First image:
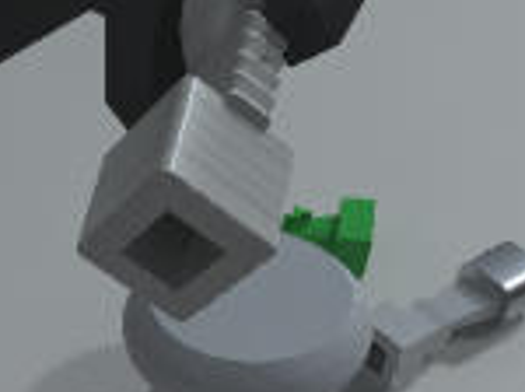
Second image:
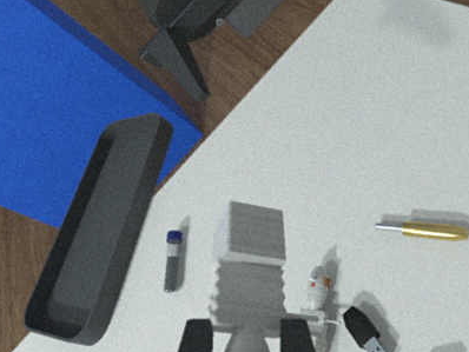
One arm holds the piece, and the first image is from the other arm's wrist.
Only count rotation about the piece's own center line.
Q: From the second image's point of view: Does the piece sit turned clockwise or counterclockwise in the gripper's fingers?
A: Clockwise
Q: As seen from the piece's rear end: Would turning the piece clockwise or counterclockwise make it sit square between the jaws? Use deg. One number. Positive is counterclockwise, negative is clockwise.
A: 18.1
